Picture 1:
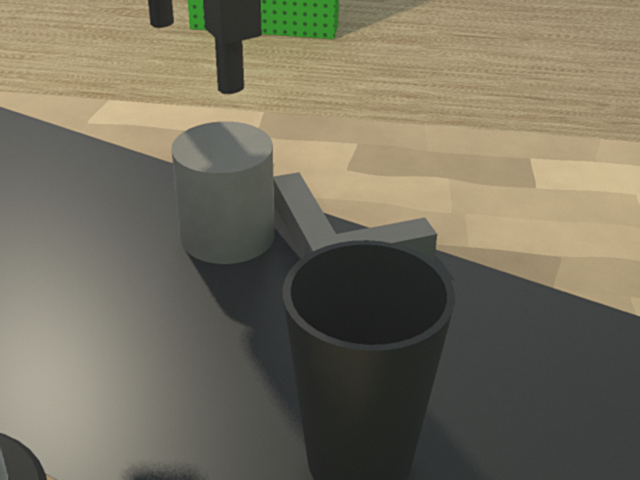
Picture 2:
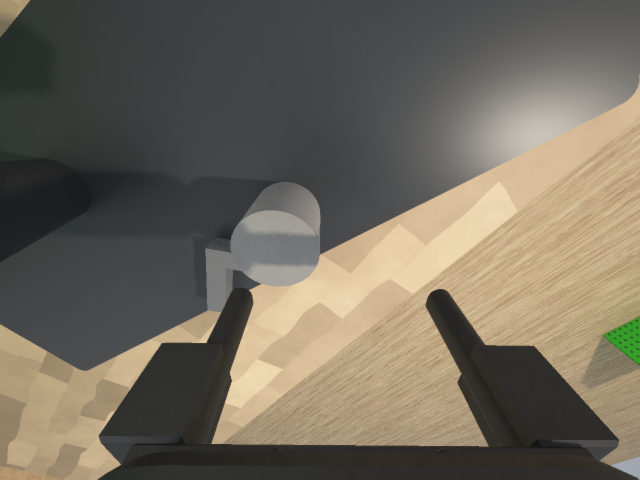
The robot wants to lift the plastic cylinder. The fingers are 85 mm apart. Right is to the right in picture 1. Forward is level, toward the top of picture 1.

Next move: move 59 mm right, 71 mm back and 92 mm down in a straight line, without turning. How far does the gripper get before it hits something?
About 78 mm
